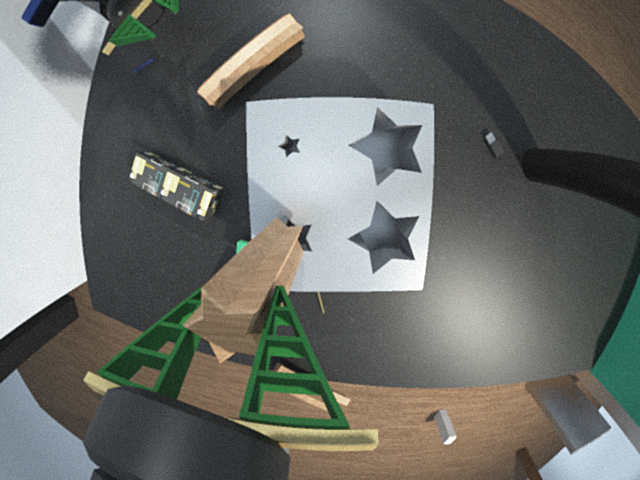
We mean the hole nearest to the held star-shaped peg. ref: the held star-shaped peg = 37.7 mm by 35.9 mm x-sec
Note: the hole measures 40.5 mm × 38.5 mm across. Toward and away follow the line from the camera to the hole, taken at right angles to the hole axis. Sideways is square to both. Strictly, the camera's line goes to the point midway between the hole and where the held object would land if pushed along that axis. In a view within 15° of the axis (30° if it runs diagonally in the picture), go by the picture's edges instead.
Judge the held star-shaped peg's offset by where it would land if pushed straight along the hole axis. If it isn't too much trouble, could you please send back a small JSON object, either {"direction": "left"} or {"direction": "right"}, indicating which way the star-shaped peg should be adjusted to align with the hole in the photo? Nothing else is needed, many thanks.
{"direction": "right"}
